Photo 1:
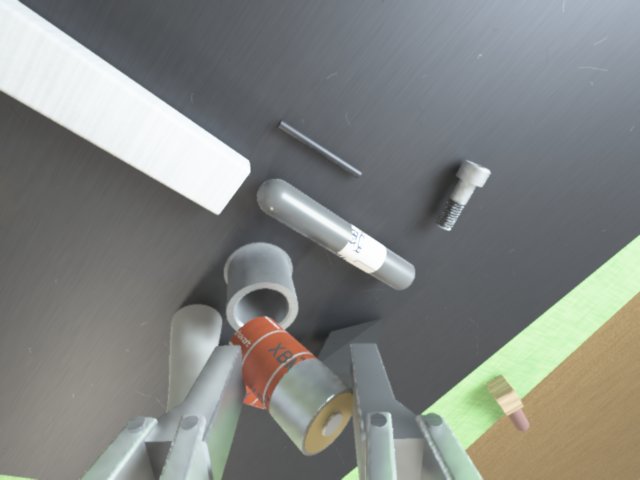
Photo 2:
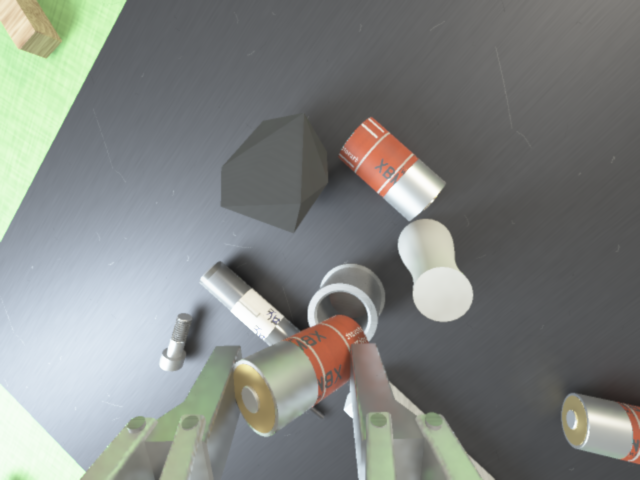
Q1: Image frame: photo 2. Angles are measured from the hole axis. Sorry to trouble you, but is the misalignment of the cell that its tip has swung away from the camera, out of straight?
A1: No

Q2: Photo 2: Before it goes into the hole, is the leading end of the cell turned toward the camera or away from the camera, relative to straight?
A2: toward

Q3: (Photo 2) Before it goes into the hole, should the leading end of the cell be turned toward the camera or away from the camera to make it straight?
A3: away

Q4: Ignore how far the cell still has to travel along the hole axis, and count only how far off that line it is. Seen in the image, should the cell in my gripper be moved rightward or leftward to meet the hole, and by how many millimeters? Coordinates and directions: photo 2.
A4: Leftward, 6.5 mm

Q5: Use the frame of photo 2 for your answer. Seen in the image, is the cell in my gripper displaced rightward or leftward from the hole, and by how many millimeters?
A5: Rightward, 6.5 mm

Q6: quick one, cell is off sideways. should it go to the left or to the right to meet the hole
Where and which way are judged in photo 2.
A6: to the left

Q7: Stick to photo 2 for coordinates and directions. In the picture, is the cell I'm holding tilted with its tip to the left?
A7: No

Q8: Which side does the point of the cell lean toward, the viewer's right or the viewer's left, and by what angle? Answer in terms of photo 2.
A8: The viewer's right, 27°
